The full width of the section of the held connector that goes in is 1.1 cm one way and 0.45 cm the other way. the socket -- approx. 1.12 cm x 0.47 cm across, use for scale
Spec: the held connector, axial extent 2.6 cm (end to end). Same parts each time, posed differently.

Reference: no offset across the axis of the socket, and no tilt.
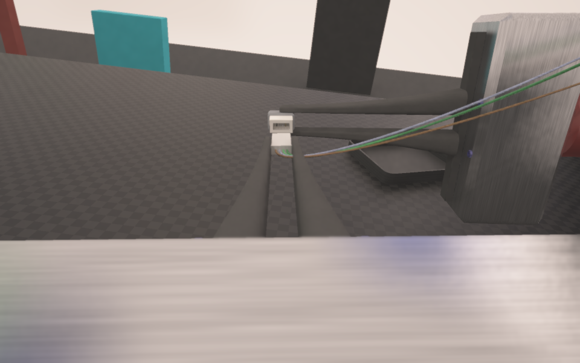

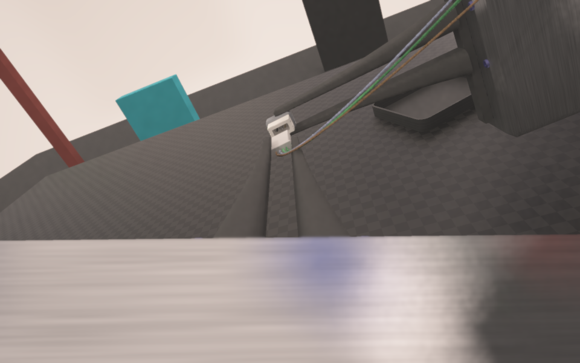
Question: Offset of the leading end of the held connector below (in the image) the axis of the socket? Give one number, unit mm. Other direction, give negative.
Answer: -0.1

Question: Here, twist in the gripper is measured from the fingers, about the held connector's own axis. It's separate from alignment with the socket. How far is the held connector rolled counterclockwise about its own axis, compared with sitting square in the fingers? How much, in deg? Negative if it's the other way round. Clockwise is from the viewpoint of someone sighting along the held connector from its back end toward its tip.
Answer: +27

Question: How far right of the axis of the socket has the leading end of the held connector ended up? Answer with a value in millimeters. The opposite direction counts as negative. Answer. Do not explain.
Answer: -0.1

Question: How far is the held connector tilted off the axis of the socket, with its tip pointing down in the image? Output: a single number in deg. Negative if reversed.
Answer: 0
